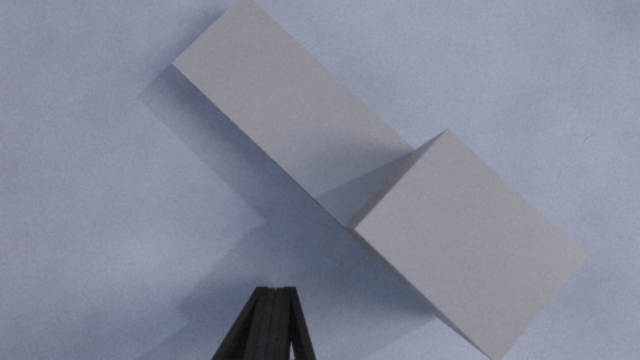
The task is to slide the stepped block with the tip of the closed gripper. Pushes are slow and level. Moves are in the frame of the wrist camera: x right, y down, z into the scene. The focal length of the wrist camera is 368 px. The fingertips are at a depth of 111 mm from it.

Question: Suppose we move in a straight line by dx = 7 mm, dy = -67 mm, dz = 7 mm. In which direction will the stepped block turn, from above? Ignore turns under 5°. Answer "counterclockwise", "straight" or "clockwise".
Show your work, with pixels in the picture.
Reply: The push goes from (276, 309) to (301, 94).
In the picture, it goes mostly up.
The center of mass is at (387, 191). Projected to the push's height, it's at (381, 193).
The push's line passes left of the center of mass.
Pushing up, left of the center of mass, turns it clockwise.
Answer: clockwise

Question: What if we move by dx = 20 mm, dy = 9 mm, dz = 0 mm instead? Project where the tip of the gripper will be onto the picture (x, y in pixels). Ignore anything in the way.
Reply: (342, 338)
